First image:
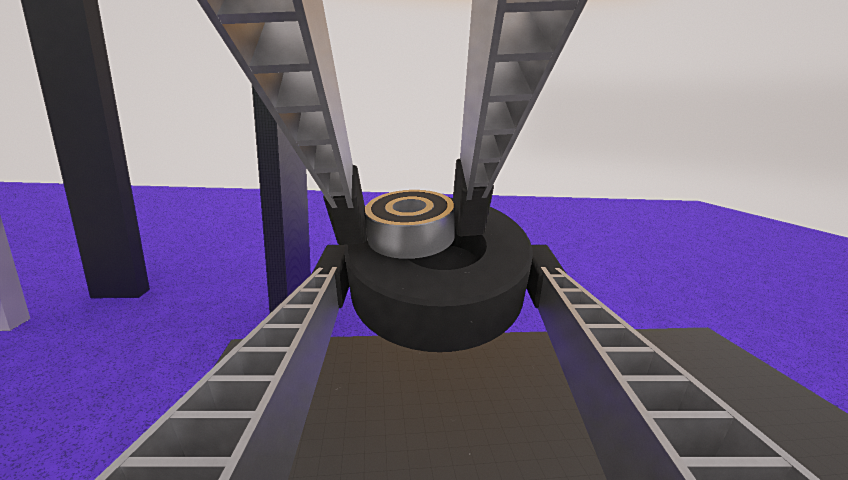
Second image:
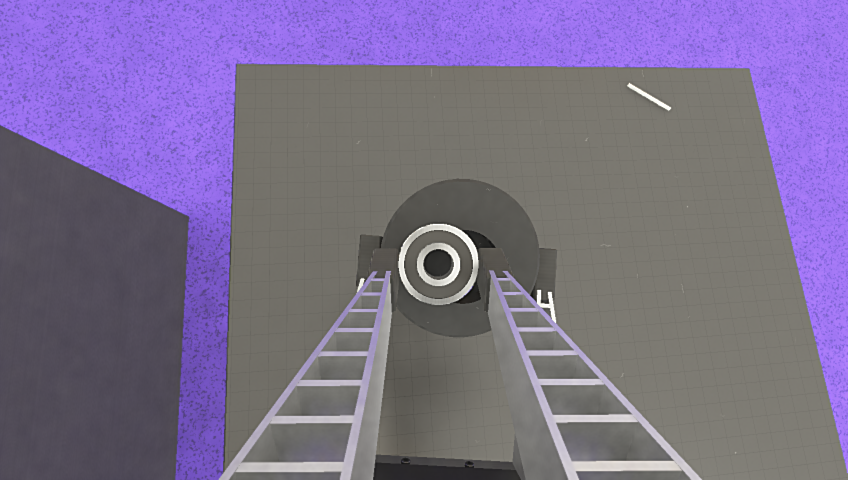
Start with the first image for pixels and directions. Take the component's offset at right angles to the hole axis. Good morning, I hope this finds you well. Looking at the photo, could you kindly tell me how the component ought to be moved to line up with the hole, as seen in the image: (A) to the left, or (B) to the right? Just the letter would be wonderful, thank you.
B

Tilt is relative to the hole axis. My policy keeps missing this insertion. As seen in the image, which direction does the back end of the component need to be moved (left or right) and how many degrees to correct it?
Right, 2 degrees

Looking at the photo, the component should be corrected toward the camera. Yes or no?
Yes

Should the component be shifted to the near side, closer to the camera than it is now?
Yes

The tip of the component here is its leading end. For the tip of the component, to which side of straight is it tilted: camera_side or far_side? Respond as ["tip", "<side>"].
["tip", "camera_side"]
